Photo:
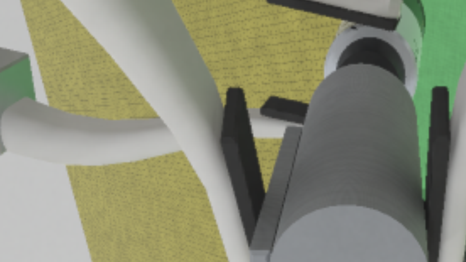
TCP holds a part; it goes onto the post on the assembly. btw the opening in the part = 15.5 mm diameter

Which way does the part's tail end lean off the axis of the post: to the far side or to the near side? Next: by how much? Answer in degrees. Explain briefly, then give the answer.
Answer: If it were straight, the part would be seen about 20° from end-on
It's seen about 19° from end-on
Its tail end leans 20 - 19 = 1° to the near side, so its leading end points to the far side
=> Near side, 1°

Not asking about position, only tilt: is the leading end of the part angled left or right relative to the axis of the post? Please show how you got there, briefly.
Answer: Leading end at (362, 123)
30 mm back along its center line: (356, 197)
If it were straight, that would be at (342, 197)
The difference has a component of 13.3 px right
At about 7.05 px/mm, that's 13.3 / 7.05 = 1.9 mm
Its tail end leans asin(1.9 / 30) = 4° that way, so its leading end points left
=> Left

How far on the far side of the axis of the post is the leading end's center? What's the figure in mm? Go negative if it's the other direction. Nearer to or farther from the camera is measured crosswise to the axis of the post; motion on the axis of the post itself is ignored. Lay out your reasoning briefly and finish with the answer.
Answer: Leading end at (362, 123), post at (365, 95)
Gap along the axis ≈ 22.0 mm
Pushed straight on, it lands at (372, 84)
Its miss has a component of 12.7 px to the near side
Scale that way ≈ 5.38 px/mm
Offset = 12.7 / 5.38 = 2.4 mm
=> -2.4

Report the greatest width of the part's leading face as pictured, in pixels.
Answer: 115 px

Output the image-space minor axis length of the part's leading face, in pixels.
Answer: 109 px
